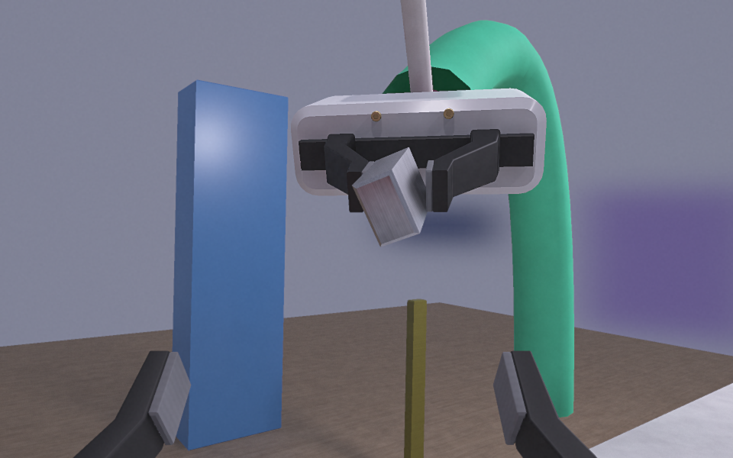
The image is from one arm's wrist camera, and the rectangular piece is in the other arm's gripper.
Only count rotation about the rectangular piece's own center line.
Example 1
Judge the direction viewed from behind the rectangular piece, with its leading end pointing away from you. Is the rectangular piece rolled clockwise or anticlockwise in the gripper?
clockwise

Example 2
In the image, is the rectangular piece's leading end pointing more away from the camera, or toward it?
toward
